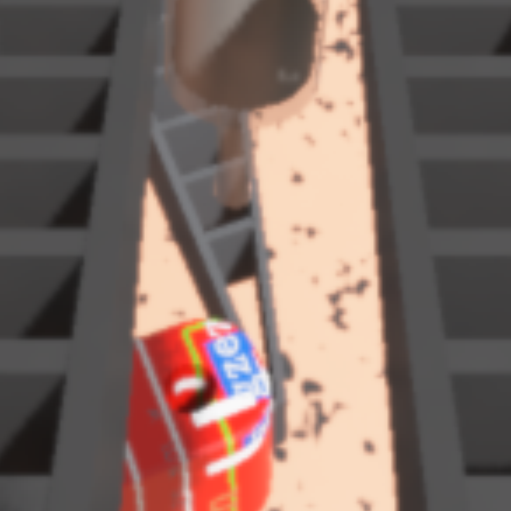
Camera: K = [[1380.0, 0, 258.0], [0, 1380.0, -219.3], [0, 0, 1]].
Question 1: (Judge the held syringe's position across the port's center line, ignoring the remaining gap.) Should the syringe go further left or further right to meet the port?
left
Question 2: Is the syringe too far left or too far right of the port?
right
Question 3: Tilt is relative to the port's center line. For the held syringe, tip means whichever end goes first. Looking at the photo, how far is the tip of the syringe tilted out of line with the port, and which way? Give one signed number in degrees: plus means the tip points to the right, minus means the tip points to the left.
-4.6°
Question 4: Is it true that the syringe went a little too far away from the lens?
Yes
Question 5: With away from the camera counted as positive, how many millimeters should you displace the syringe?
-5 mm
